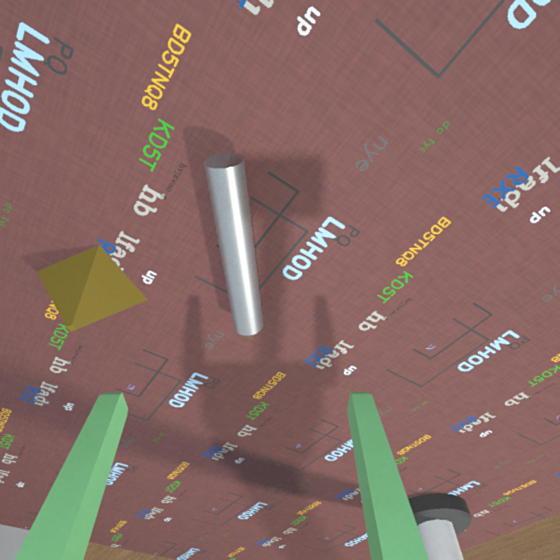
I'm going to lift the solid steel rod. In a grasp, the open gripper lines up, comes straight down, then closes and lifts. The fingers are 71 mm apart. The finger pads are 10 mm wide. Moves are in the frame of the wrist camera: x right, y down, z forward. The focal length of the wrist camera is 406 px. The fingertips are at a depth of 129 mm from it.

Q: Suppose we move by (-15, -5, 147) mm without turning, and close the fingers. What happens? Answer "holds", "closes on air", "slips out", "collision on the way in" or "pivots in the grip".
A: slips out
